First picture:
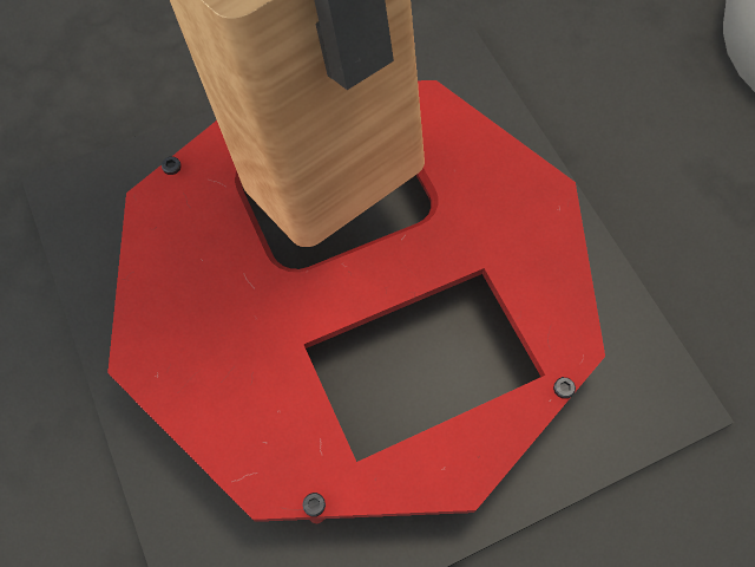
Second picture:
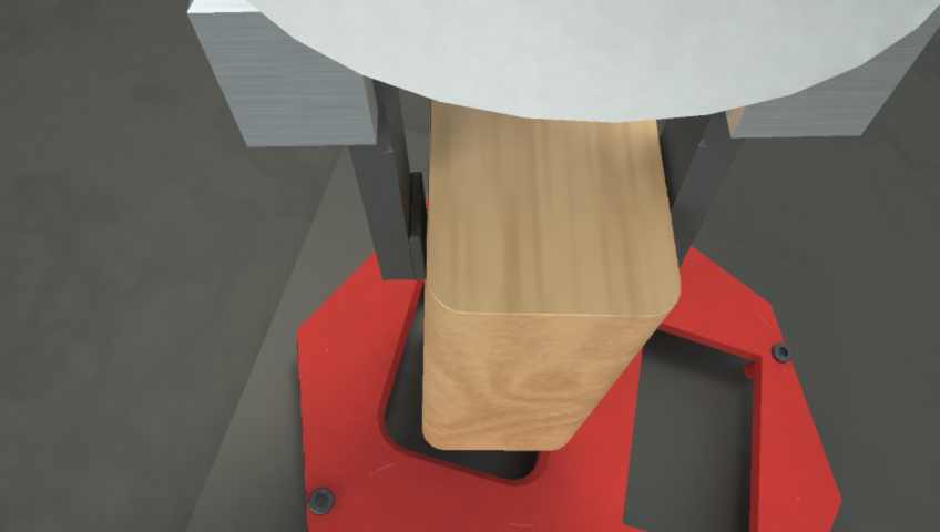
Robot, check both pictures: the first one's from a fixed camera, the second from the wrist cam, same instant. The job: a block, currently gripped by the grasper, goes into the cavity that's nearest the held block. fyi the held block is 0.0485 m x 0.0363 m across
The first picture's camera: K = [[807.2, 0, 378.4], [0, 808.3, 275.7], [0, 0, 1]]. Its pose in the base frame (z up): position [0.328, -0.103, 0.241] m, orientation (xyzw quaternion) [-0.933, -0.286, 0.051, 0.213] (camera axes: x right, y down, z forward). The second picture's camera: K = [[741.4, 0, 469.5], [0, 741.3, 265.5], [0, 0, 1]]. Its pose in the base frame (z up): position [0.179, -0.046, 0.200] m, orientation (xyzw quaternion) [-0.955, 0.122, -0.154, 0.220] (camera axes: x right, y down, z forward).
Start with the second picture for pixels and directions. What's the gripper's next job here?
Tilt the block's top 10.1 degrees right, pivoting on its bottom. Roll it 14.0 degrees clockwise, as seen from its top. Then slide it straight in.
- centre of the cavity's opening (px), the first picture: (336, 188)
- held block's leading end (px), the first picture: (333, 172)
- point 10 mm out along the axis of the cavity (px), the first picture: (335, 171)
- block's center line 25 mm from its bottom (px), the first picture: (319, 116)
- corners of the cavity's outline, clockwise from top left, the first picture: (233, 167), (384, 111), (440, 210), (282, 274)
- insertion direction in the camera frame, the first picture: [-0.03, 0.43, 0.90]
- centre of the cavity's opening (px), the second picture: (481, 364)
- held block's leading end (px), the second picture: (495, 353)
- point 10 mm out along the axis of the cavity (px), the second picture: (491, 351)
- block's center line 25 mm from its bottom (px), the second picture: (506, 315)
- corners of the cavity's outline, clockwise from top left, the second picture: (431, 256), (569, 301), (536, 486), (377, 438)
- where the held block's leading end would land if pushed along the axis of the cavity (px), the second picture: (483, 369)
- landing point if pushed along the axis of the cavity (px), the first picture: (334, 192)
